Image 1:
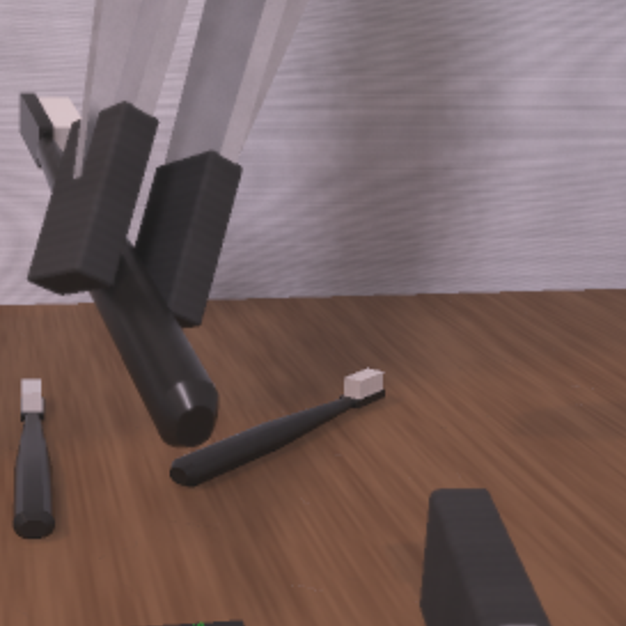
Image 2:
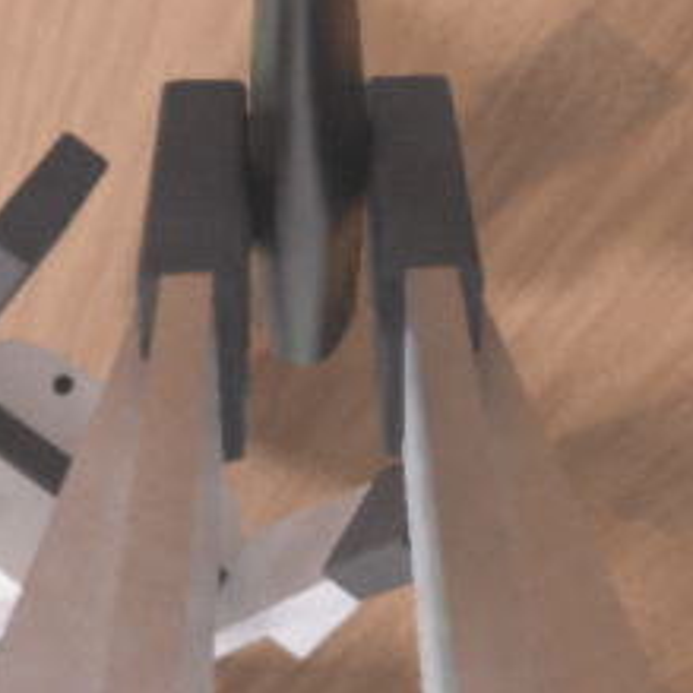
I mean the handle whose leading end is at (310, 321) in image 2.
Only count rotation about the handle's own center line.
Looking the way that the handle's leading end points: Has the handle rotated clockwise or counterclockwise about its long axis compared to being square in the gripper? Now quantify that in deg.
29° clockwise
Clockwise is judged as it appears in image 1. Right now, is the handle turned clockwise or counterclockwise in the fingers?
Counterclockwise
